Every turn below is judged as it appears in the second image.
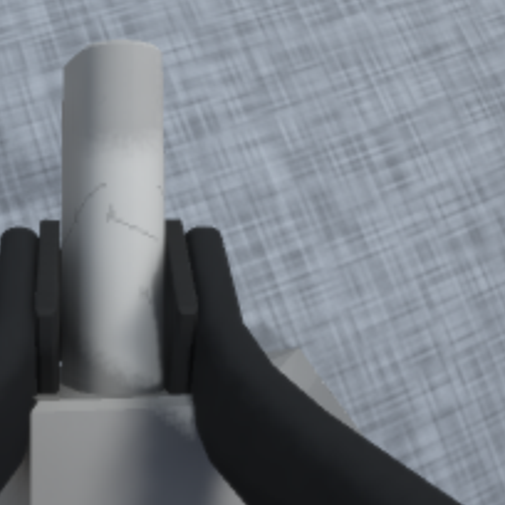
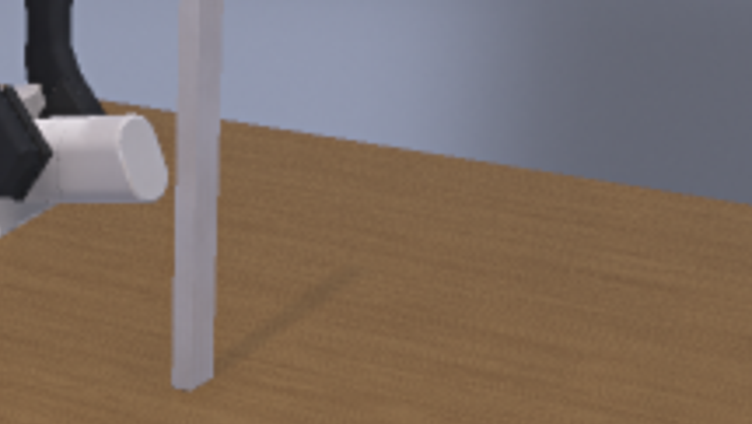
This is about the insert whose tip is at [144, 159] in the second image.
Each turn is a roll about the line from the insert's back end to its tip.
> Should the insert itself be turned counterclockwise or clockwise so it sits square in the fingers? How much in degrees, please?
clockwise, 15°
